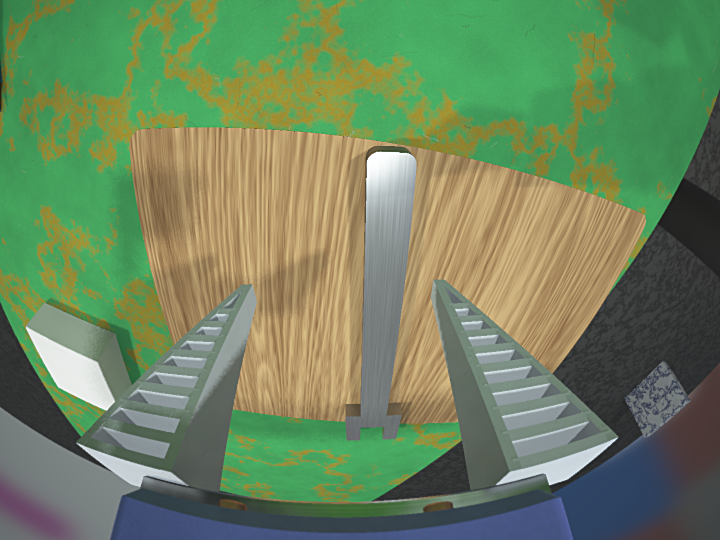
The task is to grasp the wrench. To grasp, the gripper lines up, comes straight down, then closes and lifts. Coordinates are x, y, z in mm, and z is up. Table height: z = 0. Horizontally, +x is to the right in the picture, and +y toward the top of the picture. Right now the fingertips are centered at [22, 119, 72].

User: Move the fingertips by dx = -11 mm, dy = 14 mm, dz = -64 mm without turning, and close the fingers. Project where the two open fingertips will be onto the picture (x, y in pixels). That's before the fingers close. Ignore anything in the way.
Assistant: [260, 194] and [386, 189]

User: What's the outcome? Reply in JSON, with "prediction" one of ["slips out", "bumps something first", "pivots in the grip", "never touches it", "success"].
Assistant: {"prediction": "bumps something first"}

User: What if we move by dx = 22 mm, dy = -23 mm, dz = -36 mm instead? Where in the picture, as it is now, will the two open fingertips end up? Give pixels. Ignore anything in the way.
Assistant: [323, 283] and [452, 280]

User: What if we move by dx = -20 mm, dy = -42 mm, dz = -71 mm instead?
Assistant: [262, 274] and [366, 271]

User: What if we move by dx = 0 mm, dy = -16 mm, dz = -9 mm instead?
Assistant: [267, 308] and [422, 305]

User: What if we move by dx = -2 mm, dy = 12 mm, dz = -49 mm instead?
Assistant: [271, 208] and [408, 203]

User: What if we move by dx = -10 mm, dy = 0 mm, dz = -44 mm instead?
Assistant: [256, 235] and [391, 231]

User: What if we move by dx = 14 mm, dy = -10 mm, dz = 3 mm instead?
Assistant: [294, 318] and [465, 313]

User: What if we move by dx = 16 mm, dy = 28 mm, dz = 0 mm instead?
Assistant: [287, 222] and [488, 219]
